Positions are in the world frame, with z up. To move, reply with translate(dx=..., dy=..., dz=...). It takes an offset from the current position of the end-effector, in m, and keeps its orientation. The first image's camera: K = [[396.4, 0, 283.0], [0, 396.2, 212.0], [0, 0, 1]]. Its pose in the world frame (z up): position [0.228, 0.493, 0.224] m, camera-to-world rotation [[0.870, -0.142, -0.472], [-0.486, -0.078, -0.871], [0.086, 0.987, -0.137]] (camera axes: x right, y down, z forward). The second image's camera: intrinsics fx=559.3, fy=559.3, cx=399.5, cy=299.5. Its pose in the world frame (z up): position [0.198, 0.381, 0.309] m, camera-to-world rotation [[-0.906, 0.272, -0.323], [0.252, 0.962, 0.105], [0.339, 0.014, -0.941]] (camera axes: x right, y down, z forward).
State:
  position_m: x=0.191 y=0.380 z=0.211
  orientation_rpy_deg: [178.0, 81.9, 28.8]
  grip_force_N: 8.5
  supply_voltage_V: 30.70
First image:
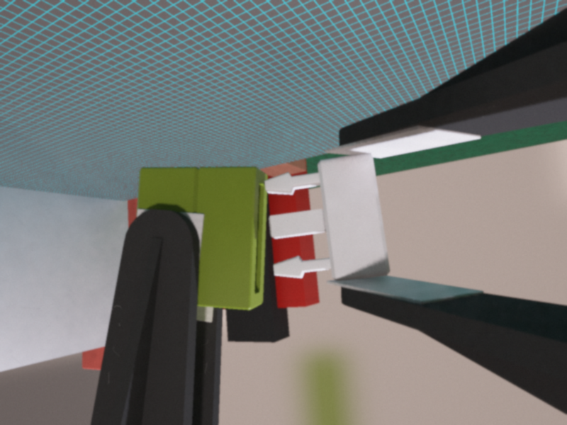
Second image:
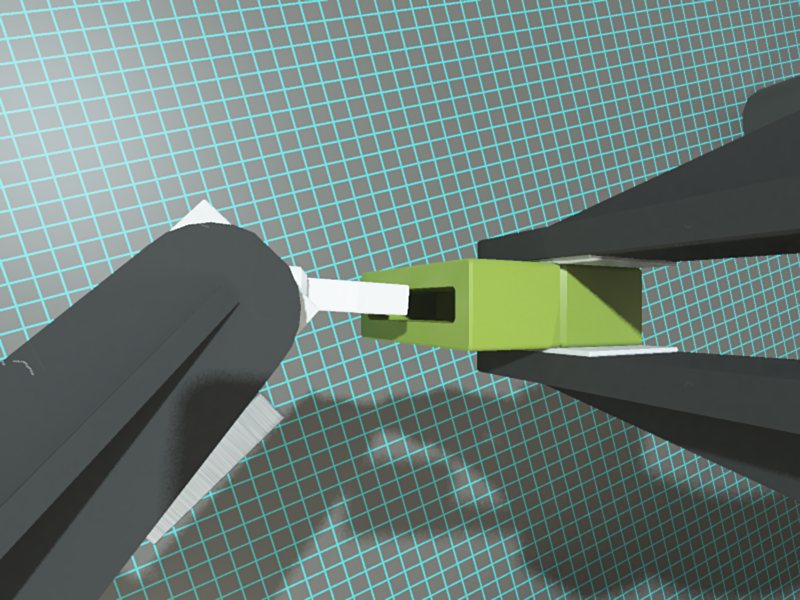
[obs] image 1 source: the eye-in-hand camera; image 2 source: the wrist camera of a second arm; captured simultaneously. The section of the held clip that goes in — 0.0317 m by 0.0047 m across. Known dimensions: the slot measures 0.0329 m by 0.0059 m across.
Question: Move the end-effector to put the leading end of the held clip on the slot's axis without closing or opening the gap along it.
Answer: translate(dx=0.000, dy=0.001, dz=0.003)
